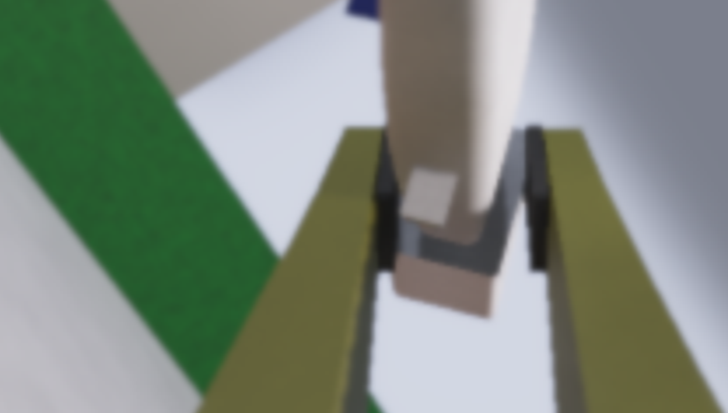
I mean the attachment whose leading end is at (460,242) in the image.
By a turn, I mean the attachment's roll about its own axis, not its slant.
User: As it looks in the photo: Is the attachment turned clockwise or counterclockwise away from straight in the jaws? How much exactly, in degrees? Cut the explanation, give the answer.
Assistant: Clockwise, 14.4 degrees
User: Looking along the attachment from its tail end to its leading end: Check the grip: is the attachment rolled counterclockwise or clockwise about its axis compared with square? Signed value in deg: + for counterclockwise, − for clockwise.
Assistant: -14.4
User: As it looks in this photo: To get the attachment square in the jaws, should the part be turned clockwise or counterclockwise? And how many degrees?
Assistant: Counterclockwise, 14.4 degrees
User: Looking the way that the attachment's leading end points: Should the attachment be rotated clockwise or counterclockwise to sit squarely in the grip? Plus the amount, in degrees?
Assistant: Counterclockwise, 14.4 degrees
